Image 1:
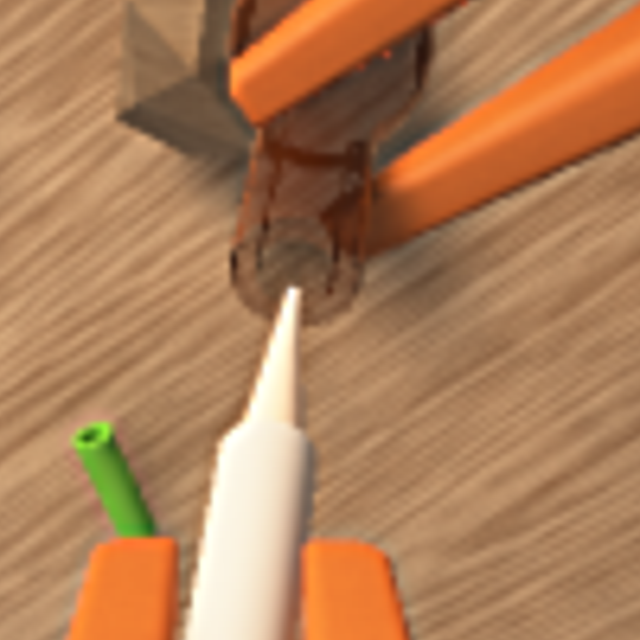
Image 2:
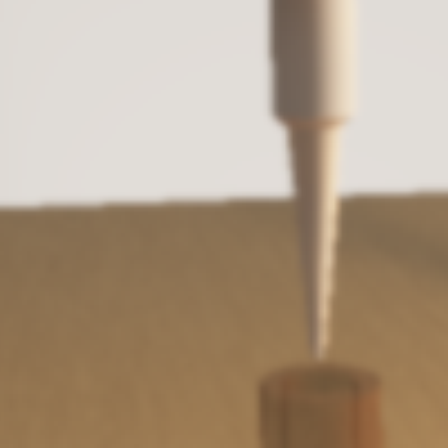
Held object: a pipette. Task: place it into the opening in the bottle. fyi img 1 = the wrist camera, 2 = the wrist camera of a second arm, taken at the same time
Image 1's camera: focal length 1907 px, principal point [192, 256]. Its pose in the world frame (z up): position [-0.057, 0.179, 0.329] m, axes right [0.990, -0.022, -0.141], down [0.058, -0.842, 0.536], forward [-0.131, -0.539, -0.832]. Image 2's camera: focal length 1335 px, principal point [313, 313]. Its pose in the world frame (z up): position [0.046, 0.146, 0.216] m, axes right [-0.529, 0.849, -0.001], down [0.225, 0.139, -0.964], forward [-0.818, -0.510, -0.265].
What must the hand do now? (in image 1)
It's lined up and straight, so slide it straight in.
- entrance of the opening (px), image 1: [295, 273]
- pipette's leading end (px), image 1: [294, 291]
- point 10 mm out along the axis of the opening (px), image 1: [286, 331]
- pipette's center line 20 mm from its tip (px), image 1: [275, 415]
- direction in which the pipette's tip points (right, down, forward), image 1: [0.13, -0.55, 0.83]
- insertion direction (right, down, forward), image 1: [0.13, -0.55, 0.83]
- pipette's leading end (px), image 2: [317, 357]
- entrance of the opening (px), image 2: [320, 382]
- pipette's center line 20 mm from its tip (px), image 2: [314, 174]
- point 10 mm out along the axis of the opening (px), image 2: [319, 293]
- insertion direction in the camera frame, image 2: [0.02, 0.96, 0.27]
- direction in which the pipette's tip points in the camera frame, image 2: [0.02, 0.96, 0.27]
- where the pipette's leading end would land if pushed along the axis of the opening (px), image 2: [317, 382]
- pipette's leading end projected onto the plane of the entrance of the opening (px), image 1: [297, 275]

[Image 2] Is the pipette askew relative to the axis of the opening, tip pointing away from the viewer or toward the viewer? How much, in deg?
0°
